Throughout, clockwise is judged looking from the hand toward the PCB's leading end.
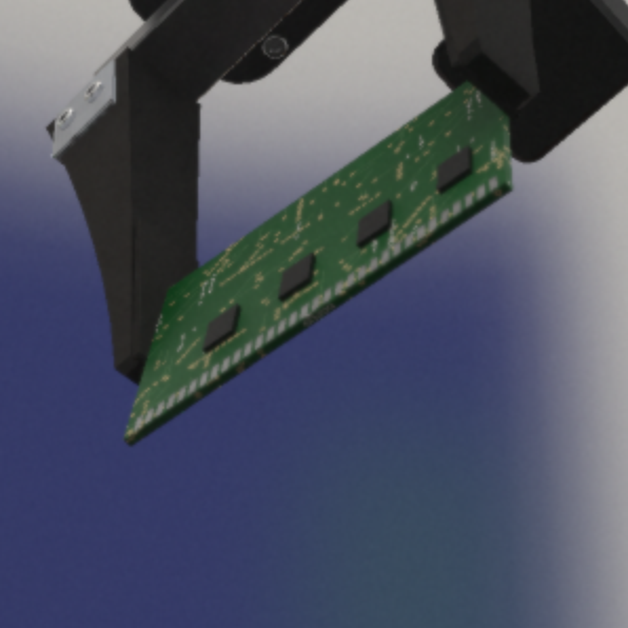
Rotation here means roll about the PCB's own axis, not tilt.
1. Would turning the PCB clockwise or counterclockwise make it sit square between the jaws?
clockwise

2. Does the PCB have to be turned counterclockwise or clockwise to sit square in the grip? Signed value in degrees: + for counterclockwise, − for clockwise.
-7
